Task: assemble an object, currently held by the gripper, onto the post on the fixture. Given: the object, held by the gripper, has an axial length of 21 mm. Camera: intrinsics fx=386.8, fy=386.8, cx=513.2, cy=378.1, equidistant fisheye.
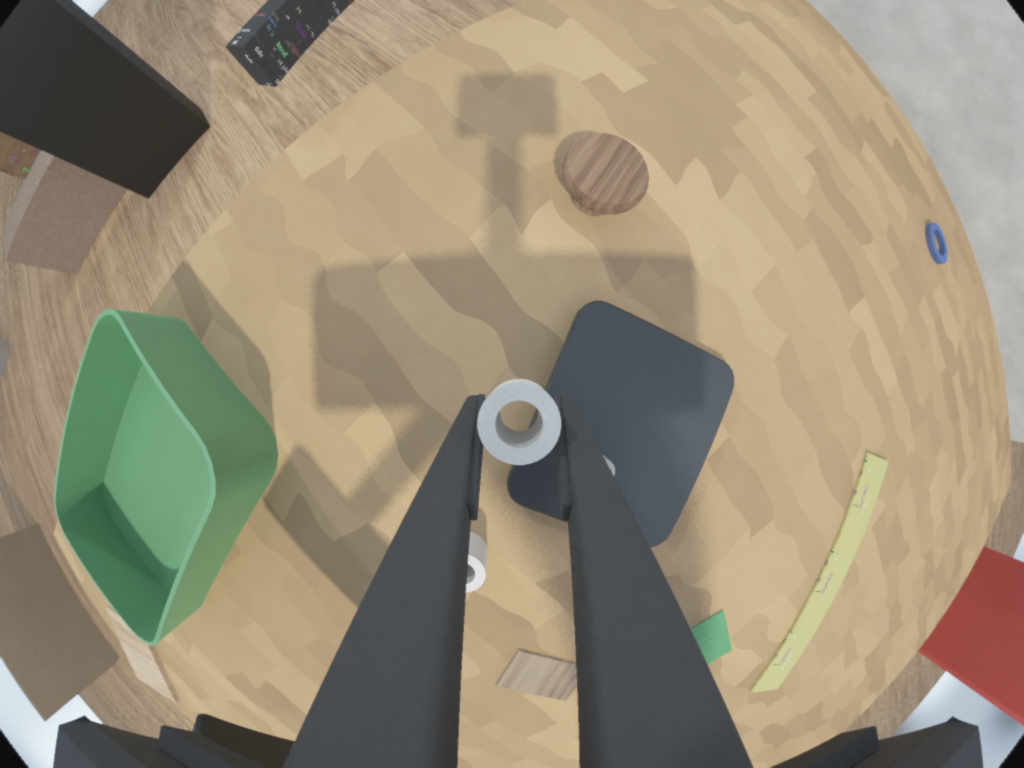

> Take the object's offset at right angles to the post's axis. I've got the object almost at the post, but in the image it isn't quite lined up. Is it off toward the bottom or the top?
top
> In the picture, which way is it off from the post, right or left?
left
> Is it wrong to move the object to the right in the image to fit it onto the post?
No
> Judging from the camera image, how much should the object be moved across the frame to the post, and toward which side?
24.6 mm toward the right
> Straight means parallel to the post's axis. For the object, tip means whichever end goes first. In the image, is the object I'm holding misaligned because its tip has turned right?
Yes
